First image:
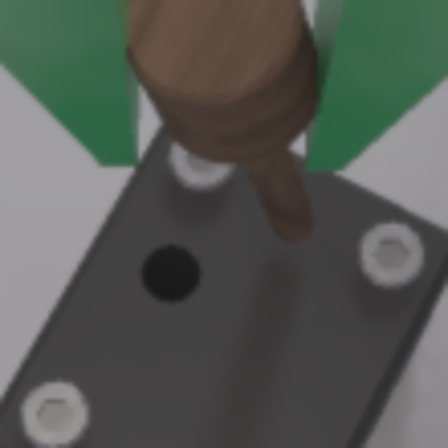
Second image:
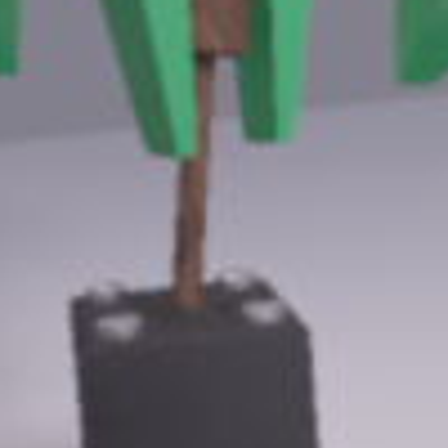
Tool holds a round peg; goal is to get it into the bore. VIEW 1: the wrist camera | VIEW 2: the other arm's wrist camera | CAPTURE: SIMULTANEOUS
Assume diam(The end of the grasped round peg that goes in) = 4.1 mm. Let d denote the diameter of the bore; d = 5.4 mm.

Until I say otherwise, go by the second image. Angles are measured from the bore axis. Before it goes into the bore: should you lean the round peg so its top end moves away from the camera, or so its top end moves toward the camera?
toward
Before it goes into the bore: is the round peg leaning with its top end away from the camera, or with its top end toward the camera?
away
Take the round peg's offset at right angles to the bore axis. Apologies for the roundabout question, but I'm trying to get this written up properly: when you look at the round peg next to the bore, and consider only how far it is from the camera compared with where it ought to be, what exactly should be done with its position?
Move it farther from the camera
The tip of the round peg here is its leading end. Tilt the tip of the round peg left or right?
Right
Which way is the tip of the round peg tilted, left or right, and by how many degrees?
Left, 8 degrees
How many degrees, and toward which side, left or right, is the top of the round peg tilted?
8 degrees, right
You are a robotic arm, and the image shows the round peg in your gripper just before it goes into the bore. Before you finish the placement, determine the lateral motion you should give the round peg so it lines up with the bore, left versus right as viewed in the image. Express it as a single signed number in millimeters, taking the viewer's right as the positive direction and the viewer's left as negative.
+6.7 mm
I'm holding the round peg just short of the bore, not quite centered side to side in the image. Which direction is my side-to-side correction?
Rightward.
